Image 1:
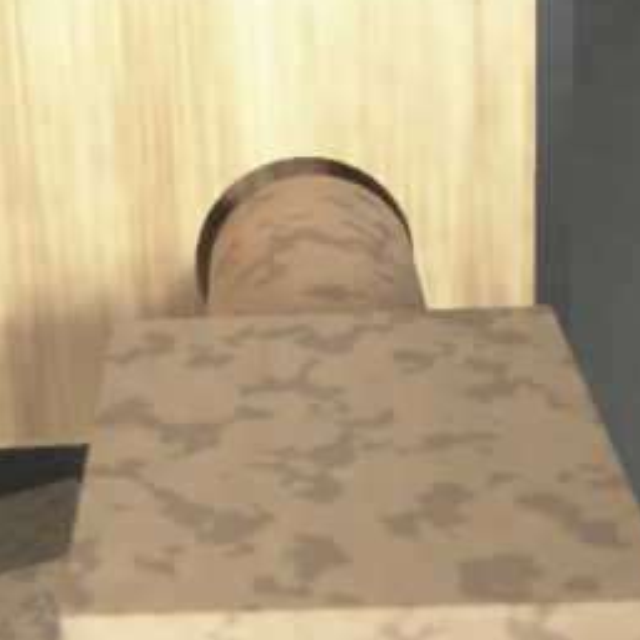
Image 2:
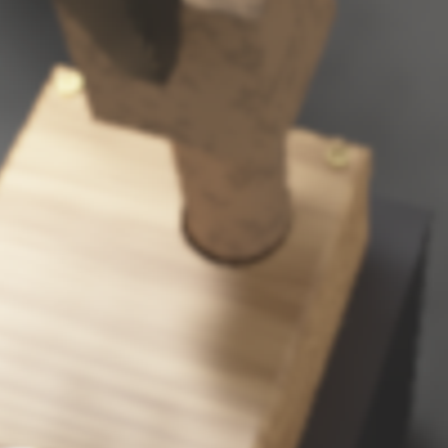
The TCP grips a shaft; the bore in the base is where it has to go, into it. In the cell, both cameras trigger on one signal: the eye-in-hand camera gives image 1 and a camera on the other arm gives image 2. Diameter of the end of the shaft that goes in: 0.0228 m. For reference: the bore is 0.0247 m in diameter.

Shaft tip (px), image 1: [311, 272]
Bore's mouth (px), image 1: [304, 260]
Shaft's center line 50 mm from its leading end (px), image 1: [332, 480]
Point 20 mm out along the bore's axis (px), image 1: [318, 329]
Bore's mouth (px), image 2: [235, 217]
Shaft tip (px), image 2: [238, 210]
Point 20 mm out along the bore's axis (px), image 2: [229, 167]
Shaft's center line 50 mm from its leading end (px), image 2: [218, 82]
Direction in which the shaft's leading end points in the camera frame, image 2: [0.01, 0.55, 0.84]
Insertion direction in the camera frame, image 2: [-0.01, 0.57, 0.82]
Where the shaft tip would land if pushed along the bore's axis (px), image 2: [239, 215]
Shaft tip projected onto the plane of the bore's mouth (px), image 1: [310, 265]

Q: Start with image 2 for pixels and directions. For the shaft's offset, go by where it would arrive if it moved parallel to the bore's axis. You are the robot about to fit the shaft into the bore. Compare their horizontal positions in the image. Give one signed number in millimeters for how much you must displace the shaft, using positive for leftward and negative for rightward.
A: +0.9 mm

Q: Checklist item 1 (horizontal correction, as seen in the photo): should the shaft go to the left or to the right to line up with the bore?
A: Left

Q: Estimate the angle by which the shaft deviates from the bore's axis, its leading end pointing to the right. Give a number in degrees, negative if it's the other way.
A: +1

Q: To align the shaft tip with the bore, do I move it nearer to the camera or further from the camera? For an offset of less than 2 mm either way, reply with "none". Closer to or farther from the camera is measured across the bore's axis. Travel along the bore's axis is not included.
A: none

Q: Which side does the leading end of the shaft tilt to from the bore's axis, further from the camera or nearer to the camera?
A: Further

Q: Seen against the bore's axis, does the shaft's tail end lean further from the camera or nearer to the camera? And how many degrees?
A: Nearer, 2 degrees
